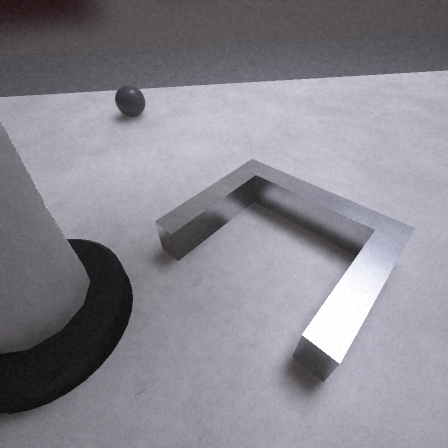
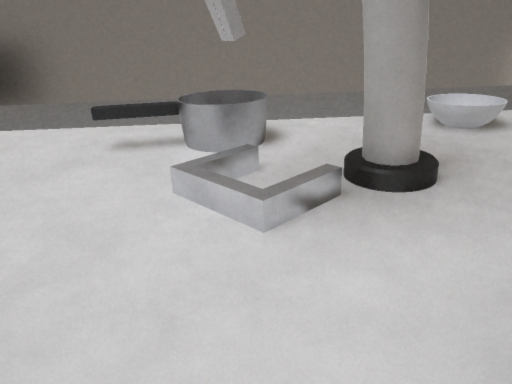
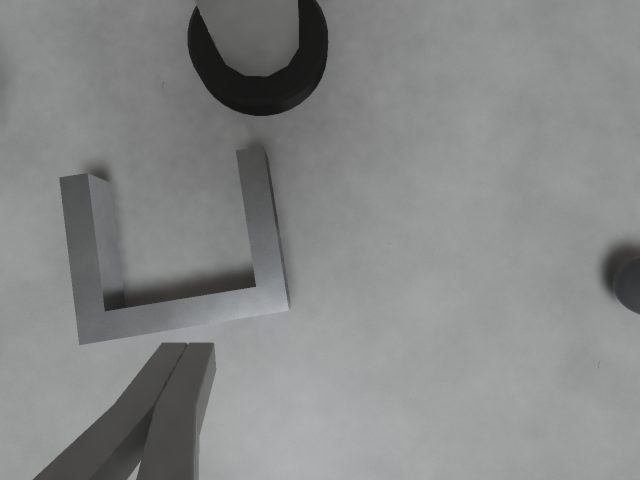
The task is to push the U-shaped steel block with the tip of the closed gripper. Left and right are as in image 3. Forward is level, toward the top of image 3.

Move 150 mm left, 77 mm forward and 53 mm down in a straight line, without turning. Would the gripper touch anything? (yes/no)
no
